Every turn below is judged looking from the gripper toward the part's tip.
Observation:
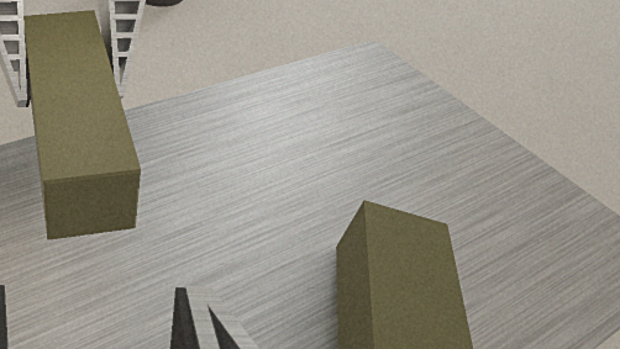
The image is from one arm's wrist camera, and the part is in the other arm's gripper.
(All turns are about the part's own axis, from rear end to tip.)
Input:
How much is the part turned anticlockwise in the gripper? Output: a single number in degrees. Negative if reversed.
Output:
-5

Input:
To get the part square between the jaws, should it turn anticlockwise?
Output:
yes

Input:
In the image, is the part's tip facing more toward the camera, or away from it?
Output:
toward
